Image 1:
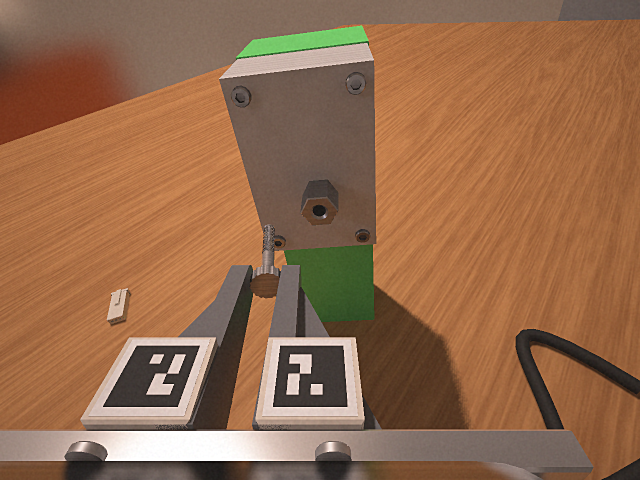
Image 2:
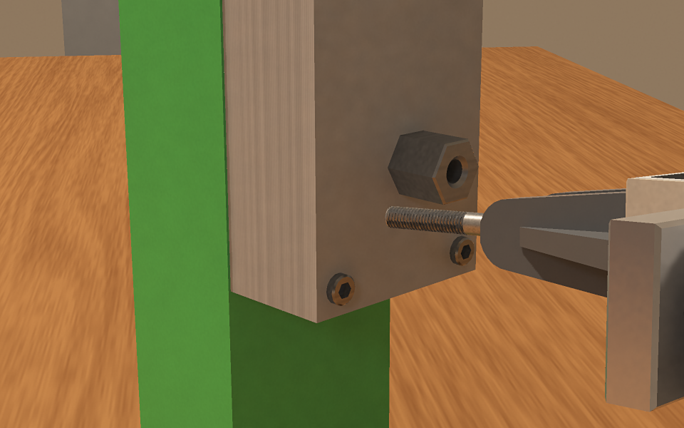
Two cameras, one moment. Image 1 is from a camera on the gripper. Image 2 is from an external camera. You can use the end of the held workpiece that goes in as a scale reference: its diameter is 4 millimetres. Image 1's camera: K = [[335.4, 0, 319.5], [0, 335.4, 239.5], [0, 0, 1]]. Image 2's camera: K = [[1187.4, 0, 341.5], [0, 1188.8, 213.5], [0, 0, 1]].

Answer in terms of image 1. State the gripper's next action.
Swing the held workpiece's tail end 6° to the left and 8° away from the viewer, pivoting on its tip. Move the held workpiece 16.5 mm to the right and 10.0 mm toward the viewer. Then slide it straight in.
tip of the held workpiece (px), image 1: [269, 228]
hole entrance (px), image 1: [319, 212]
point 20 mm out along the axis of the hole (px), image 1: [317, 251]
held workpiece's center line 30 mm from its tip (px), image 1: [266, 283]
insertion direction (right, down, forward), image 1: [0.03, -0.64, 0.76]
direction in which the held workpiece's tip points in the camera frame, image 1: [-0.10, -0.55, 0.83]
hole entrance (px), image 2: [457, 172]
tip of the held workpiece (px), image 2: [391, 217]
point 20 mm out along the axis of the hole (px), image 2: [544, 190]
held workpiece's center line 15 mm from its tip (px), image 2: [462, 223]
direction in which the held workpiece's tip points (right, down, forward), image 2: [-0.79, -0.07, 0.61]
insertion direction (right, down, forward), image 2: [-0.70, -0.19, 0.69]
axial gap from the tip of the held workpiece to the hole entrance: 0.6 mm
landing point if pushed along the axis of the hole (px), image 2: [388, 216]
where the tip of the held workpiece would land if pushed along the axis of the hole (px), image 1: [269, 227]
